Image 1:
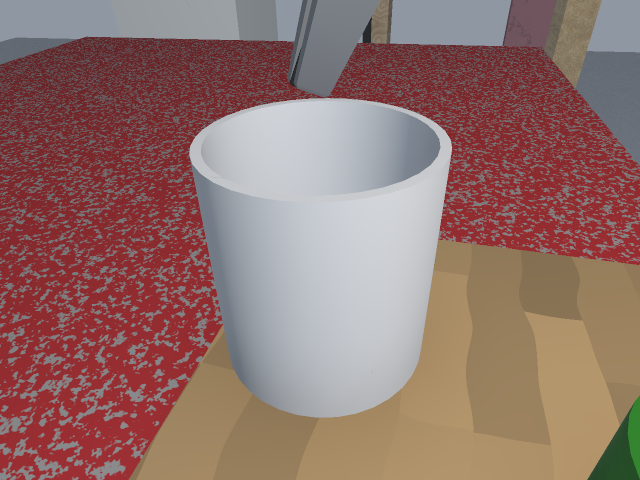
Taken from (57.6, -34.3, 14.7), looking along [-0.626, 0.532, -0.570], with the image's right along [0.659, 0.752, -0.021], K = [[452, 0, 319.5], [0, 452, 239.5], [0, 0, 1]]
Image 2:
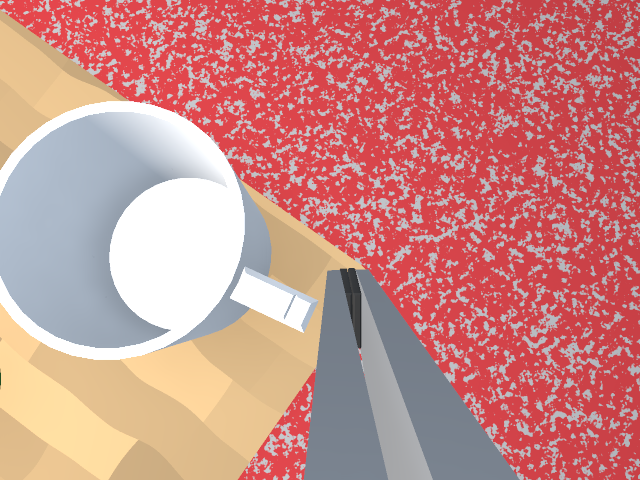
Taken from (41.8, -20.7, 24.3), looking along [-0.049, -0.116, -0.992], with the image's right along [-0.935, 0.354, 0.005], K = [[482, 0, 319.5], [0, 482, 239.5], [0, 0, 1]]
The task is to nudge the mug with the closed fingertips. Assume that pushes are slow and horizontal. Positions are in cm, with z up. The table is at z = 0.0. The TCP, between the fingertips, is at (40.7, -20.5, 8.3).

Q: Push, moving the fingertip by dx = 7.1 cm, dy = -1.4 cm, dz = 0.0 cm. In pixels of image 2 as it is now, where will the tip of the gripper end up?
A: (127, 329)

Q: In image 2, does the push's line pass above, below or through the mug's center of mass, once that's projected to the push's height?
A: Below it

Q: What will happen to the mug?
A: It slides, and turns clockwise by about 30° (seen from above).
